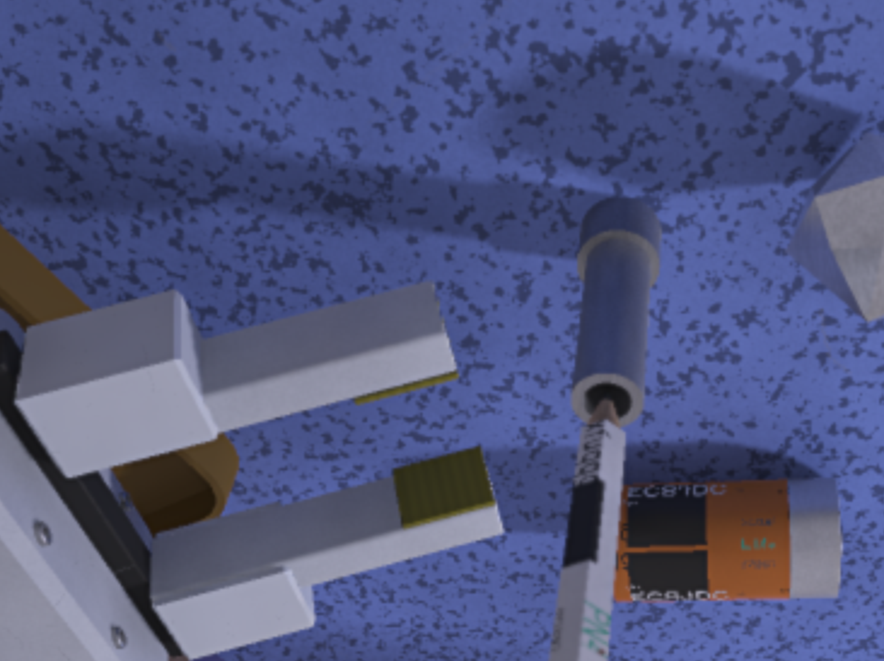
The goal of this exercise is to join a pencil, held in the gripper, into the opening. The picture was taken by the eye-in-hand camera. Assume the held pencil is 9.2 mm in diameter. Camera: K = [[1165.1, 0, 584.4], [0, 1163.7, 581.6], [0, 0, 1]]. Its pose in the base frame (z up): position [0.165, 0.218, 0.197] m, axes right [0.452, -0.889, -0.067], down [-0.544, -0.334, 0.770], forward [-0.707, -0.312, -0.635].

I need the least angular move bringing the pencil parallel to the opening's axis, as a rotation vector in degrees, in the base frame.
[6, -10, 0]
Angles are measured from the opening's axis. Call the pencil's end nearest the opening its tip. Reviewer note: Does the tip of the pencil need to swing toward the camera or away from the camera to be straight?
The tip needs to swing 12° toward the camera.
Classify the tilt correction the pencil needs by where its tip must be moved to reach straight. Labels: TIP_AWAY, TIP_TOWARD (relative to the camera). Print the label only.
TIP_TOWARD
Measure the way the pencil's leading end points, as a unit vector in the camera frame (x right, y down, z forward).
[0.07, -0.62, 0.78]
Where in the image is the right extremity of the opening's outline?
(632, 403)
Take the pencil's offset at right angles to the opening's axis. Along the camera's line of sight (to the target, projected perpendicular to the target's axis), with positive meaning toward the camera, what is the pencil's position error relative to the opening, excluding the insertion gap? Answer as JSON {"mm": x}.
{"mm": 8.0}
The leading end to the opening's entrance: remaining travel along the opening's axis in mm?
7.1 mm
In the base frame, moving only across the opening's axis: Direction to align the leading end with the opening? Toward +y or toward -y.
-y
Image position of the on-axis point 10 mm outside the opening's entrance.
(604, 436)
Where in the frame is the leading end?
(607, 395)
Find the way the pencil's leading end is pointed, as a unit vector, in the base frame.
[-0.18, -0.10, -0.98]
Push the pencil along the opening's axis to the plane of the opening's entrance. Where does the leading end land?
(609, 370)
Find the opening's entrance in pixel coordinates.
(607, 401)
